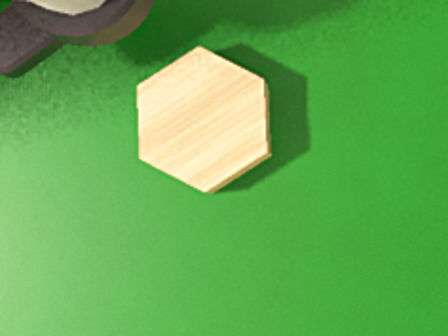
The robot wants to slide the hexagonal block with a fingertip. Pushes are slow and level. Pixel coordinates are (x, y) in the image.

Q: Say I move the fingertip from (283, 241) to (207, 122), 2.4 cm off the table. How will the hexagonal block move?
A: It slides along with almost no turn.
